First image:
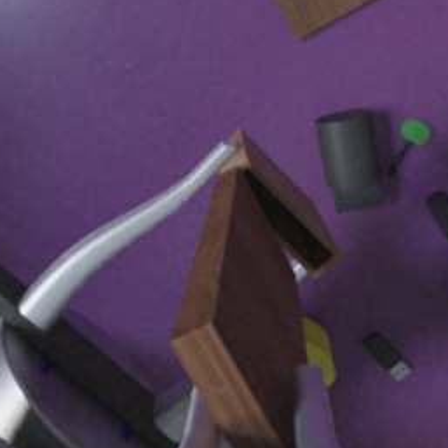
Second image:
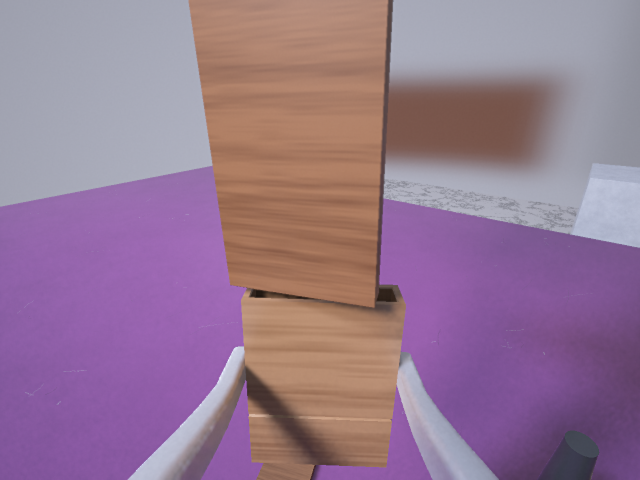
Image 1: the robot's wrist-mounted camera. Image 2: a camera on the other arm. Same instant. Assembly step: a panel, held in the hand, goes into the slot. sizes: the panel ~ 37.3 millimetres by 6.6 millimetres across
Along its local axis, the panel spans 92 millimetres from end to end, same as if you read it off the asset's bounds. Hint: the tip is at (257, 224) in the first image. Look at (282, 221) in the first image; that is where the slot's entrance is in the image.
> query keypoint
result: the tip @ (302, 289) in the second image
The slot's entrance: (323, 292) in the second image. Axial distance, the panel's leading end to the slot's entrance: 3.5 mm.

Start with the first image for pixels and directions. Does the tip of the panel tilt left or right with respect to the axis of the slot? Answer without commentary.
right
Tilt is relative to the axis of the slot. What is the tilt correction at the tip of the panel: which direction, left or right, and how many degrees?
Left, 4°
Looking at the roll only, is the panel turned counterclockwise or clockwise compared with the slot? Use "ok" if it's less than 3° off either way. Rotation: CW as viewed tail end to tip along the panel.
clockwise
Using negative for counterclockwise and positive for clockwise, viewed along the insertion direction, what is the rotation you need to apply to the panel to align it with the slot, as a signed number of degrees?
-17°
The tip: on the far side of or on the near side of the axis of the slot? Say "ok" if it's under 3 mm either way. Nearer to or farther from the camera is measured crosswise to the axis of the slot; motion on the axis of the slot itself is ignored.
ok
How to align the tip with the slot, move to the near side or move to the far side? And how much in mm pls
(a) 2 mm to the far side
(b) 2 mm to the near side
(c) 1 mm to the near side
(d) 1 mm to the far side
a
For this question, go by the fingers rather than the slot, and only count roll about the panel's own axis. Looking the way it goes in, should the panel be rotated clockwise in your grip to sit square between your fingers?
Yes
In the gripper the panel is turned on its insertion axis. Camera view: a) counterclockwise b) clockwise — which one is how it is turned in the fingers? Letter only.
a
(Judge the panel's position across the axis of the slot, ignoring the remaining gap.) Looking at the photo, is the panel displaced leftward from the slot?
Yes
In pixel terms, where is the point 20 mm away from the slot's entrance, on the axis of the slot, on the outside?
(289, 245)
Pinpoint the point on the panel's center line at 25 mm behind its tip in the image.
(256, 257)
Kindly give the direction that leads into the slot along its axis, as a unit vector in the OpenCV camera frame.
[-0.05, -0.22, 0.97]
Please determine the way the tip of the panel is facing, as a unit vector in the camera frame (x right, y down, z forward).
[0.02, -0.22, 0.98]
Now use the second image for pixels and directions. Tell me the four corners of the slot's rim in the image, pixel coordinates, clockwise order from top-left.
(255, 283), (392, 287), (397, 301), (249, 297)
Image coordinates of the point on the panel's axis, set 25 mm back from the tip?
(297, 191)
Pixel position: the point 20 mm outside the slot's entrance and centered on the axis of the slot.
(325, 220)
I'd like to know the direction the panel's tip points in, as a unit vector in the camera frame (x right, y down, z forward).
[0.02, 0.92, 0.39]
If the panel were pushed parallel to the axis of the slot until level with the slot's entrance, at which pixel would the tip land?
(302, 301)
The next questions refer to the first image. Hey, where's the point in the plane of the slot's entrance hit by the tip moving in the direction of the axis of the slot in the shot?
(256, 221)
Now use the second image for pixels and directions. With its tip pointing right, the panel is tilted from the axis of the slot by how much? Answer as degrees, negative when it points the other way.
3
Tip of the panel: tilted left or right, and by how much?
Right by 3°
